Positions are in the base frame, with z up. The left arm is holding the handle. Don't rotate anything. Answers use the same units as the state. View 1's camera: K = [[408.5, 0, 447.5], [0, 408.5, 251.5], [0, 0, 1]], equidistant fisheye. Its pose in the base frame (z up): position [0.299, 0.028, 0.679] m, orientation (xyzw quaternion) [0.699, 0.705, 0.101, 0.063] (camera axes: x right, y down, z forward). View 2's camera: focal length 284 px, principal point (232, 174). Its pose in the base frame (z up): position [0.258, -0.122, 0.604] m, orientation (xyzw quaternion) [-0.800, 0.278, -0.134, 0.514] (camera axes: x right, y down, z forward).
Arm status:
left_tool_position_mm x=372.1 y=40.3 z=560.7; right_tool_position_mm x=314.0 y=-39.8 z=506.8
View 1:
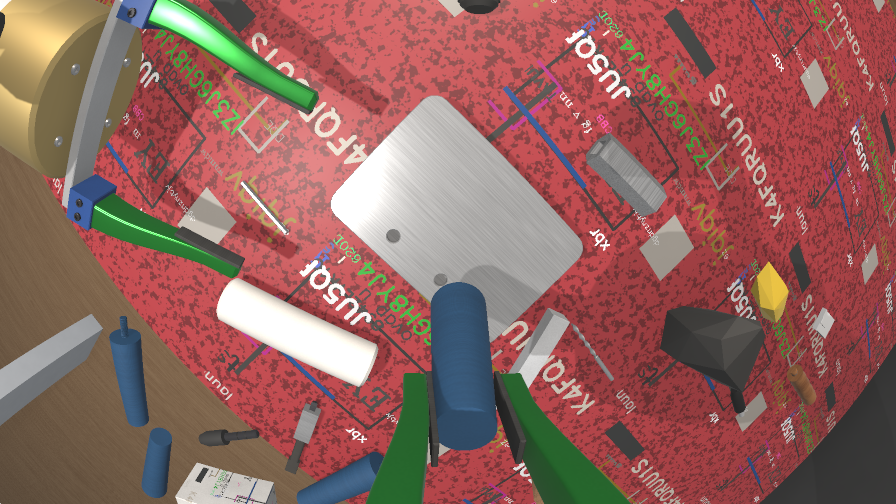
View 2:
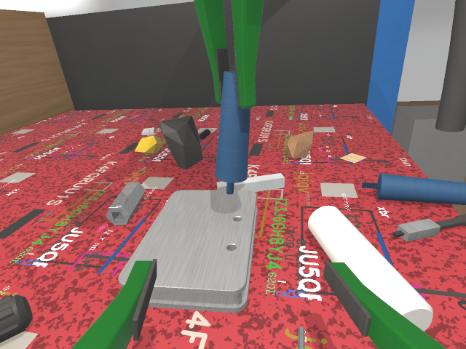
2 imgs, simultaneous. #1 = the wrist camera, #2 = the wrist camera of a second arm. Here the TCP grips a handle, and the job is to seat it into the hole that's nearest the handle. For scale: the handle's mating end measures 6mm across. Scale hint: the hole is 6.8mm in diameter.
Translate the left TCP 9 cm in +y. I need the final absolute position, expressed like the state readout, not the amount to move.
x=372.1 y=130.3 z=560.7
